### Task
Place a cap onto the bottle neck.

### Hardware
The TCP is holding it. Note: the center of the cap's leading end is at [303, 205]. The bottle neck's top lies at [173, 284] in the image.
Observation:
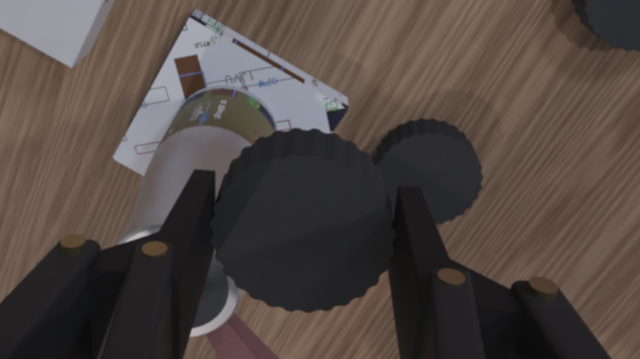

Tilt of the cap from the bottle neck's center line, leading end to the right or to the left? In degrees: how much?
0°

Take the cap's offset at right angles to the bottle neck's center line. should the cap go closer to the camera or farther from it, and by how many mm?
farther from the camera, 33.7 mm

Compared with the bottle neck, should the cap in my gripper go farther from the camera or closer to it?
It should go farther from the camera.

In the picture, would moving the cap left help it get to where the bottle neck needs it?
Yes

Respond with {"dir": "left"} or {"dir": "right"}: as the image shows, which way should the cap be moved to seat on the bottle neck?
{"dir": "left"}

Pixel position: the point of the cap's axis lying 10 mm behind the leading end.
[301, 227]

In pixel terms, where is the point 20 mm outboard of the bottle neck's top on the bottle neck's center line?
[155, 334]

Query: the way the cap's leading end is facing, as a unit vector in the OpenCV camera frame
[0.13, -0.39, 0.91]

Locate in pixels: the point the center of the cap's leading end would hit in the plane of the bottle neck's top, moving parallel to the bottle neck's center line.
[303, 202]

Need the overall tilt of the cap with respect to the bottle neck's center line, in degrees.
0°
